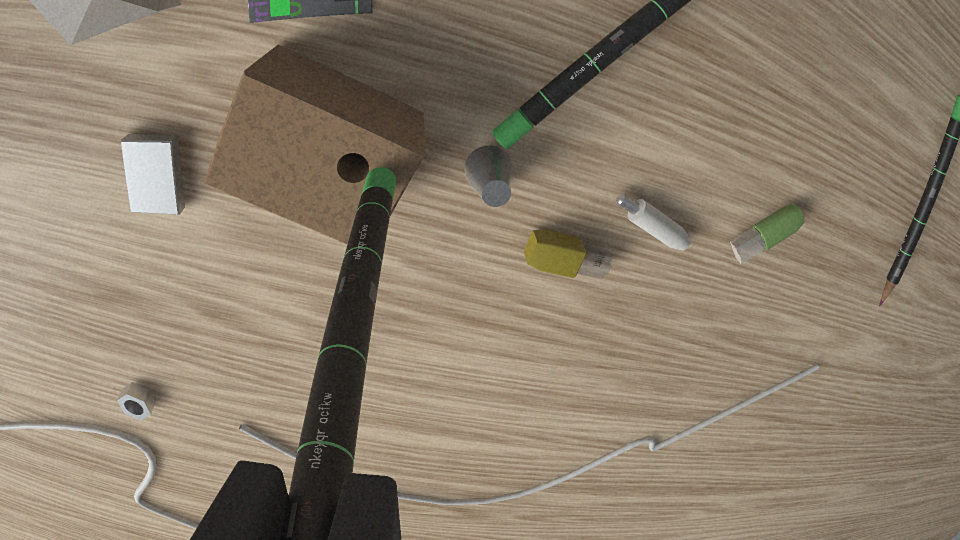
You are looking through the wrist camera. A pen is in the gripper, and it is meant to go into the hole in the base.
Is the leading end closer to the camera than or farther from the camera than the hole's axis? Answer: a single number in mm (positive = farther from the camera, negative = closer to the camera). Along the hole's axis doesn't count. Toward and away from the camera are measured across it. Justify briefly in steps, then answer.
Leading end at (381, 179), hole at (352, 168)
Gap along the axis ≈ 0.4 mm
Pushed straight in, it lands at (381, 179)
Its miss has a component of 5.8 px farther from the camera
Scale that way ≈ 2.89 px/mm
Offset = 5.8 / 2.89 = 2.0 mm
=> 2.0

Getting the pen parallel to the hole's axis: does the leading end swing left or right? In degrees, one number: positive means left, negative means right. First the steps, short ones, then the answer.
Leading end at (381, 179)
50 mm back along its center line: (360, 269)
If it were straight, that would be at (371, 266)
The difference has a component of 9.7 px left
At about 4.18 px/mm, that's 9.7 / 4.18 = 2.3 mm
Its tail end leans asin(2.3 / 50) = 3° that way, so its leading end points right
=> 3

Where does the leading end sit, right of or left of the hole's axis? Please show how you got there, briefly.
Leading end at (381, 179), hole at (352, 168)
Gap along the axis ≈ 0.4 mm
Pushed straight in, it lands at (381, 179)
Its miss has a component of 30.2 px right
Scale that way ≈ 3.14 px/mm
Offset = 30.2 / 3.14 = 9.6 mm
=> right

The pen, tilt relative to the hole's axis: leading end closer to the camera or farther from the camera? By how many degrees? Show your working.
Leading end at (381, 179)
50 mm back along its center line: (360, 269)
If it were straight, that would be at (371, 266)
The difference has a component of 5.1 px farther from the camera
At about 3.5 px/mm, that's 5.1 / 3.5 = 1.5 mm
Its tail end leans asin(1.5 / 50) = 2° that way, so its leading end points closer to the camera
=> closer, 2°

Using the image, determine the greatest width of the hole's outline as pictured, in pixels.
32 px

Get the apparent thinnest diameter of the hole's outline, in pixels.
30 px

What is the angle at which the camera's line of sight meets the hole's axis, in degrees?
24°
